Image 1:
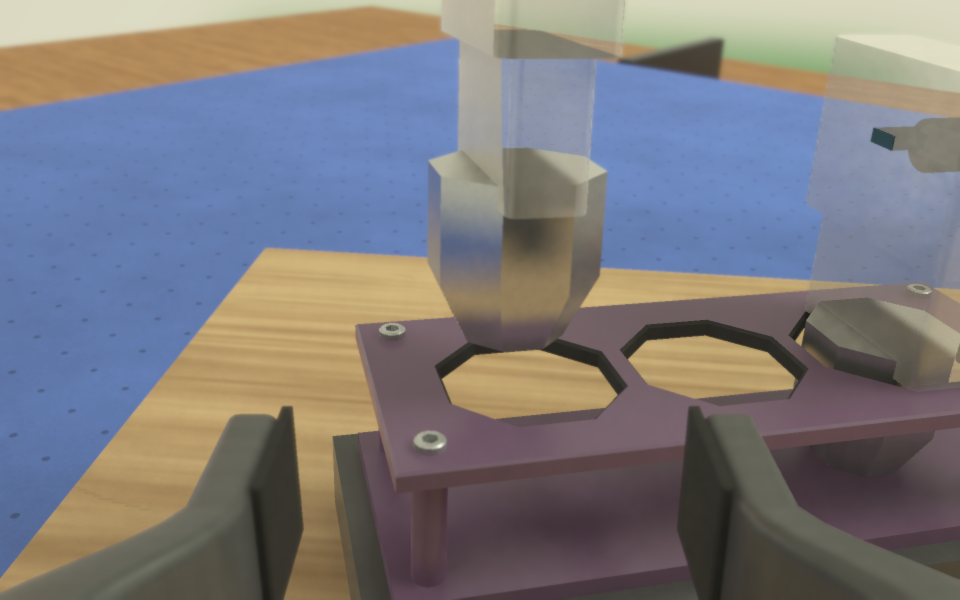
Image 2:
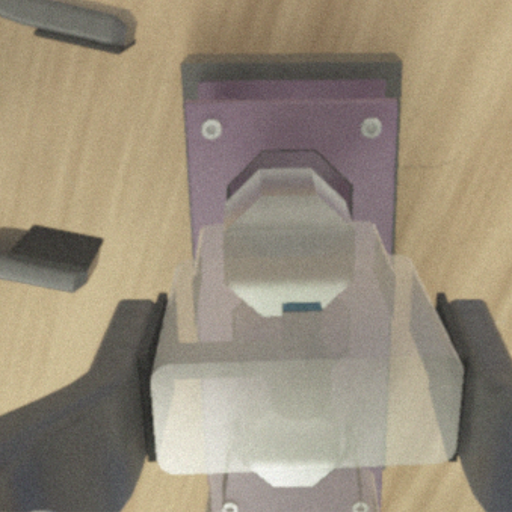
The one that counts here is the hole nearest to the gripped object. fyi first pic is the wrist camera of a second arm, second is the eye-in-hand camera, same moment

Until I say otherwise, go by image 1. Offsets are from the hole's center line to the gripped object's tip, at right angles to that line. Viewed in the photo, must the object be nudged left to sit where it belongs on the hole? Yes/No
No
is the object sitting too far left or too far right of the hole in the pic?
too far left
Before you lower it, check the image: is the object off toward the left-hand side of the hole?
Yes
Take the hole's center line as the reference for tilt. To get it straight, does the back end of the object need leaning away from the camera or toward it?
Toward the camera
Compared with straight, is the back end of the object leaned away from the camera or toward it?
Away from the camera
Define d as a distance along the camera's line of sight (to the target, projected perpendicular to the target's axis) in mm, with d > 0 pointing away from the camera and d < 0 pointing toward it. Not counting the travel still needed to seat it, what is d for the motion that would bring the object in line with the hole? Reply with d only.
2.4
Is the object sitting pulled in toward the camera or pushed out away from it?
Pulled in toward the camera, 2.4 mm.
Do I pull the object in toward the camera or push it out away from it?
Push it out away from the camera, 2.4 mm.
